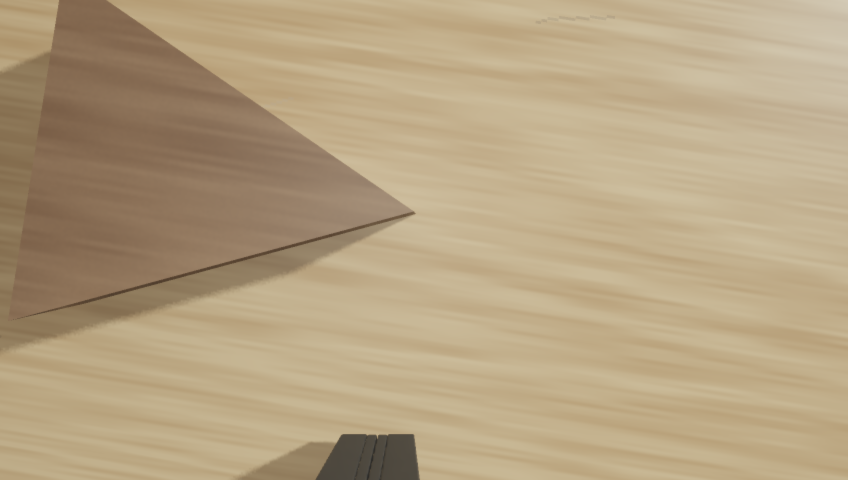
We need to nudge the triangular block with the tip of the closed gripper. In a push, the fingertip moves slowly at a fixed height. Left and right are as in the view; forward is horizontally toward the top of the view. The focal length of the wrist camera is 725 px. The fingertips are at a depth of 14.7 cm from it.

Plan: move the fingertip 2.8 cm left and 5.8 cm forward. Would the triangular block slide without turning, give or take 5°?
No.
